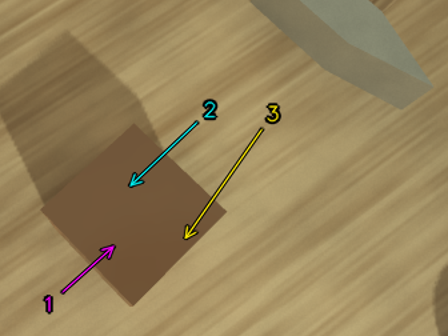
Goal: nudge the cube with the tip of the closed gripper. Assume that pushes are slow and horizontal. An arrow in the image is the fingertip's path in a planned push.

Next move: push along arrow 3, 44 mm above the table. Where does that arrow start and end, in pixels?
From [261, 129] to [185, 238]

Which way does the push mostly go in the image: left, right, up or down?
down

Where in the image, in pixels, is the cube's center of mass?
[131, 222]

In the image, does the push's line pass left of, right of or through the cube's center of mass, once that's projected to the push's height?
Right of it

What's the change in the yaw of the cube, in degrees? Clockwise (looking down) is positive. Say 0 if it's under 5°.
29
